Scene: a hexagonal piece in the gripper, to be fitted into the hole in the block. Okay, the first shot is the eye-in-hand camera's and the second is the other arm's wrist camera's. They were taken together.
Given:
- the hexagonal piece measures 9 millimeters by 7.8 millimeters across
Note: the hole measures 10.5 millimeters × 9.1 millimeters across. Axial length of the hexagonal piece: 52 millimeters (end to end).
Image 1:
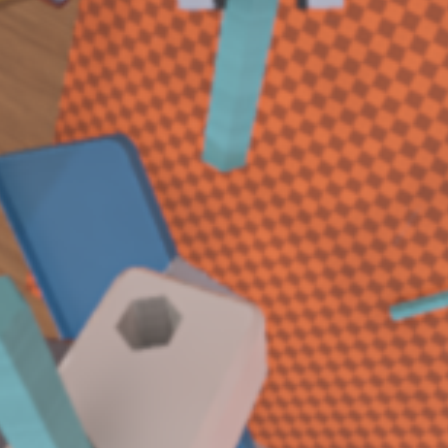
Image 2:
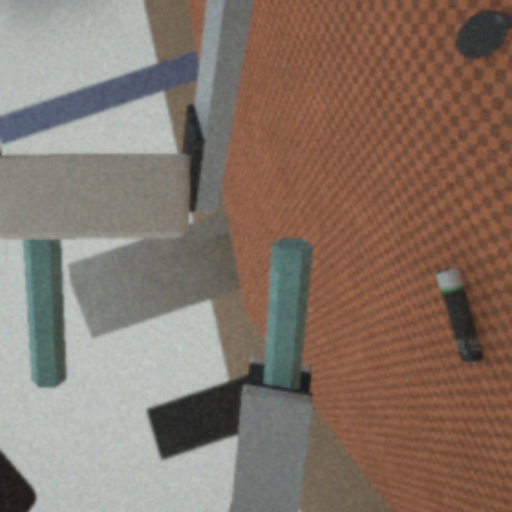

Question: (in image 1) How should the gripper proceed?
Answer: Swing the hexagonal piece's rear end 11 degrees to the left, pivoting on its tip. Turn it 21 degrees clockwise, as seen from its rear end. Move the hexagonal piece 16.6 mm to the left and 30.1 mm toward the viewer. Then push it straight in.
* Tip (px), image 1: (224, 155)
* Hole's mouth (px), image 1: (149, 322)
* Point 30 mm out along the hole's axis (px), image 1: (117, 194)
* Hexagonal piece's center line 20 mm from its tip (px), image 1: (238, 71)
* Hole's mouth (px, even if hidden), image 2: (143, 231)
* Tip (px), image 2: (292, 243)
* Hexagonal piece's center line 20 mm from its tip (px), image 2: (286, 318)
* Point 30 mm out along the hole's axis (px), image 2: (142, 349)
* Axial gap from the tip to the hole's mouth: 2.6 mm
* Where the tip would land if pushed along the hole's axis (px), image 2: (293, 232)
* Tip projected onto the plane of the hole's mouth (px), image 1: (225, 165)
